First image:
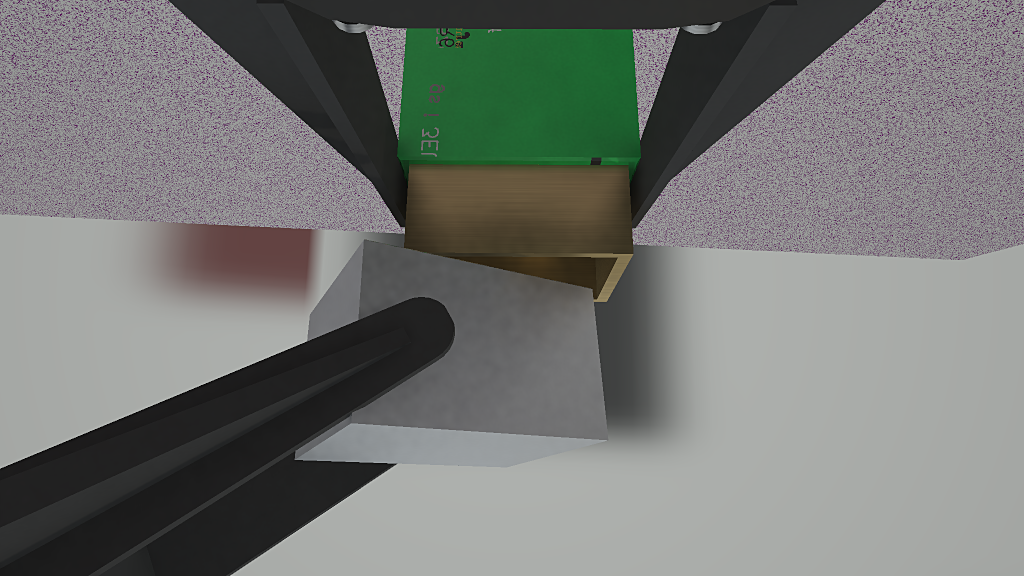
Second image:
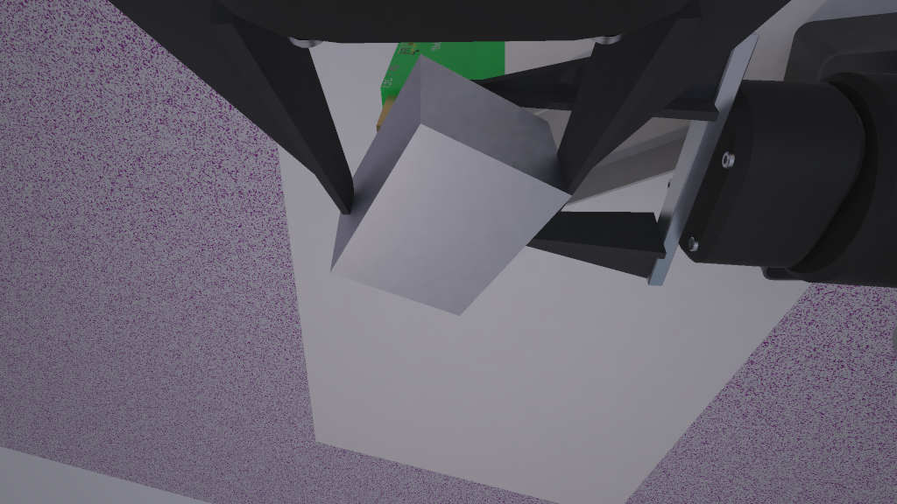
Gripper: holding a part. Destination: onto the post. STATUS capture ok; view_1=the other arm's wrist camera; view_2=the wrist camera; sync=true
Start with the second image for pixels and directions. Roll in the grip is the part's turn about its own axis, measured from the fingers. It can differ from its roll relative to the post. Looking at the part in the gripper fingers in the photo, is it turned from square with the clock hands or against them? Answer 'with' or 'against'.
with

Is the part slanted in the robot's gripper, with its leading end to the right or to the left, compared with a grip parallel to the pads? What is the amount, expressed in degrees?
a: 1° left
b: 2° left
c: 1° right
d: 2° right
b

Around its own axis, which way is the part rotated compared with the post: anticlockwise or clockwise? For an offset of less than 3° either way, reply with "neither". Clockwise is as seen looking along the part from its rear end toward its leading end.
Clockwise

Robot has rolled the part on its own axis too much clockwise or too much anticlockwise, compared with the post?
clockwise

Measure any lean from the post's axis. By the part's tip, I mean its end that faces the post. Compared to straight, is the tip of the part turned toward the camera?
Yes

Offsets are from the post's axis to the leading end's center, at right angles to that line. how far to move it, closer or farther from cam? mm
farther, 17 mm

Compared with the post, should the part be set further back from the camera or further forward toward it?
Further back

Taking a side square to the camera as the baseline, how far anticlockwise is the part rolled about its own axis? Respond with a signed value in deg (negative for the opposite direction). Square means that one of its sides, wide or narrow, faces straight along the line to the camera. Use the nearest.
-32
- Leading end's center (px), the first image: (447, 301)
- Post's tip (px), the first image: (517, 280)
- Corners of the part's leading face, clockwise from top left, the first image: (363, 238), (592, 287), (502, 342), (309, 313)
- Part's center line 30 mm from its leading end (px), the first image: (446, 429)
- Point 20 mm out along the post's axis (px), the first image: (517, 362)
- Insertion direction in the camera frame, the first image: [0.01, -0.95, 0.30]
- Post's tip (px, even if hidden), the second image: (437, 192)
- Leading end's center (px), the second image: (440, 159)
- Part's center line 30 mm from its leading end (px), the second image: (443, 225)
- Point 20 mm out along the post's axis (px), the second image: (431, 230)
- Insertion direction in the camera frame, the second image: [0.09, -0.67, 0.74]
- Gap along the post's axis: 6 mm
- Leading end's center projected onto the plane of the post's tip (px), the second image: (441, 149)
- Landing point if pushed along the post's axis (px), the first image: (448, 277)

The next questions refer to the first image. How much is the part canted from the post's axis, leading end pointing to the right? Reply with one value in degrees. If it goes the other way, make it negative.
-2

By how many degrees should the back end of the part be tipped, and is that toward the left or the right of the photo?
2°, toward the left.
